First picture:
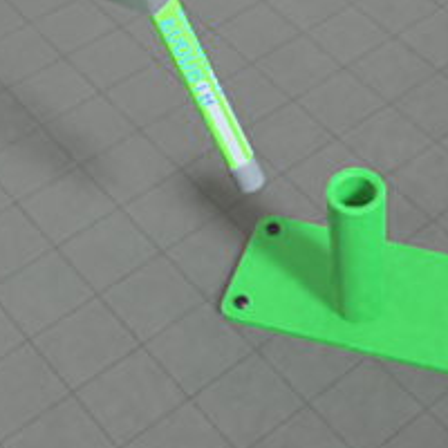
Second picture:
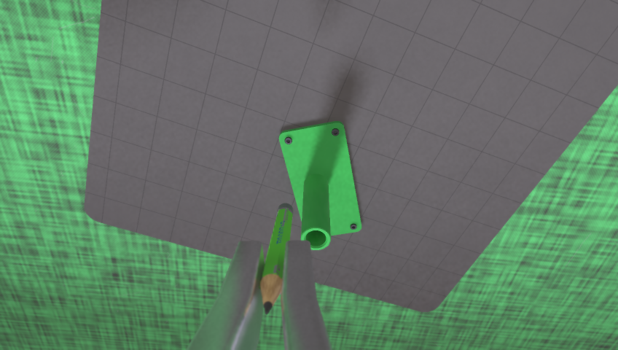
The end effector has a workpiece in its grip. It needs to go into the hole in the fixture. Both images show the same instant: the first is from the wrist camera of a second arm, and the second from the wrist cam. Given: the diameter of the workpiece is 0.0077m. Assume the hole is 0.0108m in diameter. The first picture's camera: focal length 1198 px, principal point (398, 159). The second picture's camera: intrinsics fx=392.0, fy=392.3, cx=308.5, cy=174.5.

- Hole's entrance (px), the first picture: (355, 189)
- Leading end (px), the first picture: (252, 185)
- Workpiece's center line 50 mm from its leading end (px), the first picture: (173, 29)
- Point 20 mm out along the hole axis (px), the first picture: (353, 140)
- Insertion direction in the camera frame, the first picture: [0.00, 0.65, 0.76]
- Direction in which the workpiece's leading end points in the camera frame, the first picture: [0.30, 0.75, 0.59]
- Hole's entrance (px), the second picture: (315, 239)
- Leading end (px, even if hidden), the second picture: (285, 210)
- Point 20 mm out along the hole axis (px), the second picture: (315, 266)
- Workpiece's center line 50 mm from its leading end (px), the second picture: (278, 247)
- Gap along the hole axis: 5.1 mm
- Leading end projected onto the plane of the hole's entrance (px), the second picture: (286, 204)
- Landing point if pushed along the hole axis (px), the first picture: (253, 197)
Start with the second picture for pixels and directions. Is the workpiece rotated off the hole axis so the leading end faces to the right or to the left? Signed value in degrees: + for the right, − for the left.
0
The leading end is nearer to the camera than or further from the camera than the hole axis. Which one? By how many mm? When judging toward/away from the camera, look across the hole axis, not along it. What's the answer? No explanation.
Nearer, 21.6 mm
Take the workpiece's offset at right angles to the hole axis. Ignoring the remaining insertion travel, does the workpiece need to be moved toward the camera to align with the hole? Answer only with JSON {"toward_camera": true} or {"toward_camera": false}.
{"toward_camera": false}
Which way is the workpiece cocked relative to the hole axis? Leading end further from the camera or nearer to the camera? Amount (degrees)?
Further, 21°
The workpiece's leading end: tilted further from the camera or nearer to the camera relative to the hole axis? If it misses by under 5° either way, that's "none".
Further
